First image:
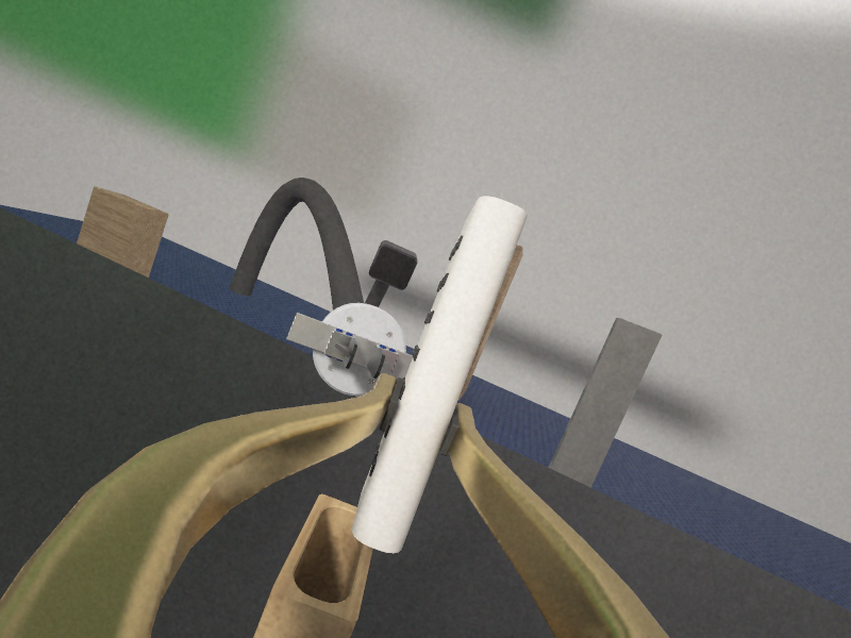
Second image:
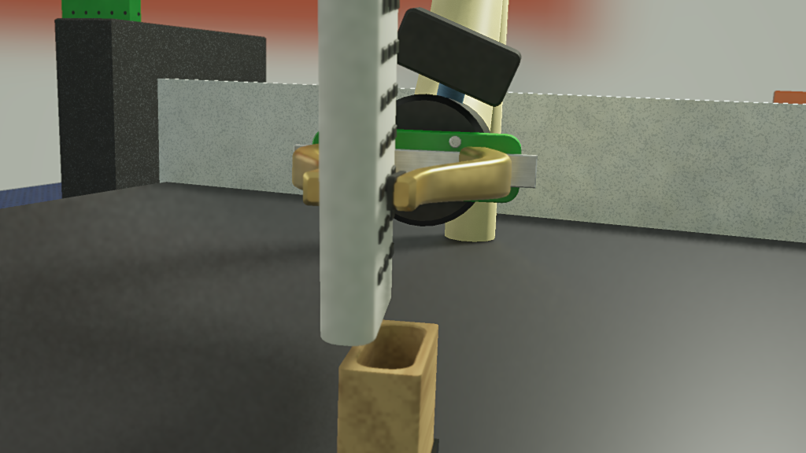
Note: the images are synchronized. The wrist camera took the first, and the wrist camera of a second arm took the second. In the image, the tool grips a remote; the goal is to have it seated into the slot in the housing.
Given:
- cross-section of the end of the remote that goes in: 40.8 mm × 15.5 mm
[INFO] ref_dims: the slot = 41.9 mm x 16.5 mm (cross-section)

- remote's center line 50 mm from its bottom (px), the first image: [435, 370]
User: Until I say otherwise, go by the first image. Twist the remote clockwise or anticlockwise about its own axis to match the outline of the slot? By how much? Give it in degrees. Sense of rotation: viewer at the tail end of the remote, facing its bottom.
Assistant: clockwise, 1°
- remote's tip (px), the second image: [357, 314]
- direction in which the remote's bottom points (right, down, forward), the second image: [-0.03, 0.95, 0.32]
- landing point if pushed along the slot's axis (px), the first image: [368, 545]
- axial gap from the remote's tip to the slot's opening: 10.5 mm
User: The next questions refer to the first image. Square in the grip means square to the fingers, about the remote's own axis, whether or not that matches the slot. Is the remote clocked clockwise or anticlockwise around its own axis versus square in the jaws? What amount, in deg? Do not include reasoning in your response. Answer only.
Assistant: anticlockwise, 1°
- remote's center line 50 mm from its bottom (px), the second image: [359, 149]
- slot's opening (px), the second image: [392, 344]
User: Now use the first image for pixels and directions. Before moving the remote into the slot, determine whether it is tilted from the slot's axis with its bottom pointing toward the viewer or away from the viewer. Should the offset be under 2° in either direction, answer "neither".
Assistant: toward
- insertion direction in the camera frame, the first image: [-0.37, 0.92, 0.11]
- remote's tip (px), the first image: [379, 516]
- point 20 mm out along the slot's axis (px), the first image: [358, 489]
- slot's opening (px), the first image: [335, 546]
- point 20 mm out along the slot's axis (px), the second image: [395, 280]
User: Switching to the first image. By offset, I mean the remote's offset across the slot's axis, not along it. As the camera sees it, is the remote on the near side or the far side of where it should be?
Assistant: the far side
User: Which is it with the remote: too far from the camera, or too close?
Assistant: Too far from the camera, 6.9 mm.
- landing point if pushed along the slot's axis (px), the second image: [357, 348]
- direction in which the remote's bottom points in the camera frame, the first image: [-0.36, 0.93, -0.03]
